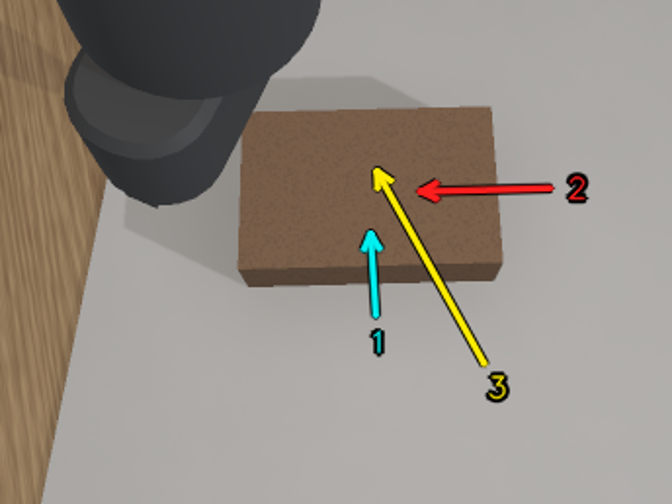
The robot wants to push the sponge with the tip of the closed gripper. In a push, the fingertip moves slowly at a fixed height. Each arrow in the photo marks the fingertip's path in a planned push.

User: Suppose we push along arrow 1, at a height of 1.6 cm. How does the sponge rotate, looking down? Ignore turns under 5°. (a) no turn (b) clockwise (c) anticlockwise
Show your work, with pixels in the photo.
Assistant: The push goes from (375, 315) to (370, 233).
In the photo, it goes mostly up.
The center of mass is at (369, 197).
The push's line passes through the center of mass.
Pushing up, through the center of mass, slides it with almost no turn.
Answer: a
